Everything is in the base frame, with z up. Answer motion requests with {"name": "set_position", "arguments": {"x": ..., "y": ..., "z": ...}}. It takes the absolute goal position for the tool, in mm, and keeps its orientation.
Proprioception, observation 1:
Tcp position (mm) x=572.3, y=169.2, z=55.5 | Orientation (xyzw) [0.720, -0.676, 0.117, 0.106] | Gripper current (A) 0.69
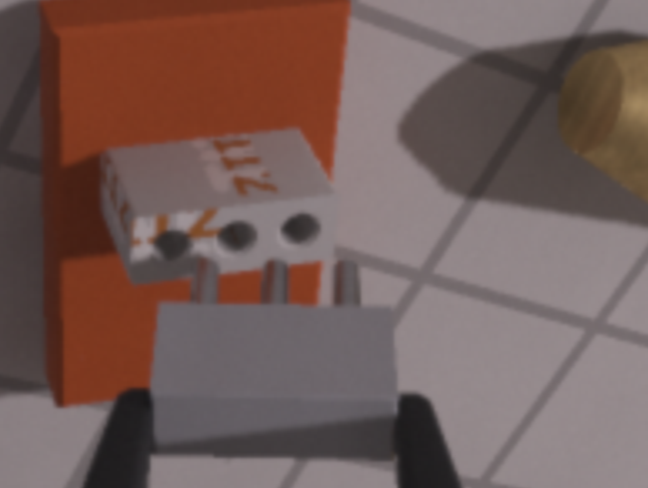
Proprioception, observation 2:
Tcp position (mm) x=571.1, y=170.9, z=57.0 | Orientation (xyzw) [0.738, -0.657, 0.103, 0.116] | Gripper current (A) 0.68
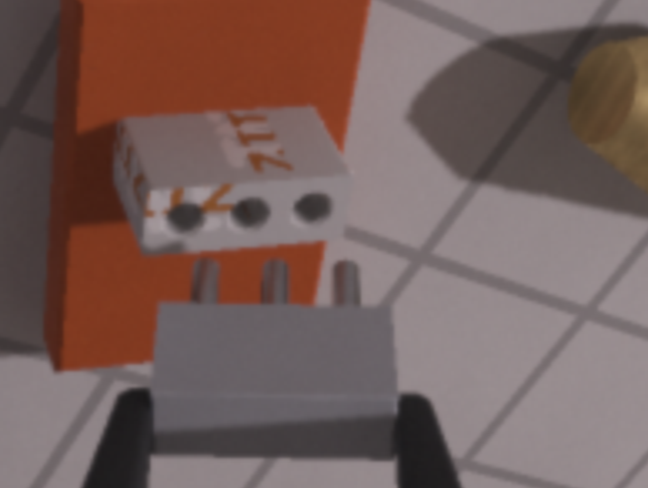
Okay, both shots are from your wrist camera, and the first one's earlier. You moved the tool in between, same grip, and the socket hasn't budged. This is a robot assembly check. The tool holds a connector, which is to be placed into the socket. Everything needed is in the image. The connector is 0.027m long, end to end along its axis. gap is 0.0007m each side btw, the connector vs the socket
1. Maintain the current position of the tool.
{"name": "set_position", "arguments": {"x": 571.1, "y": 170.9, "z": 57.0}}
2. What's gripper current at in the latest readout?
0.68 A
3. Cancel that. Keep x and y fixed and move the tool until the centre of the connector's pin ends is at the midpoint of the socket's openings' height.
{"name": "set_position", "arguments": {"x": 571.1, "y": 170.9, "z": 46.4}}
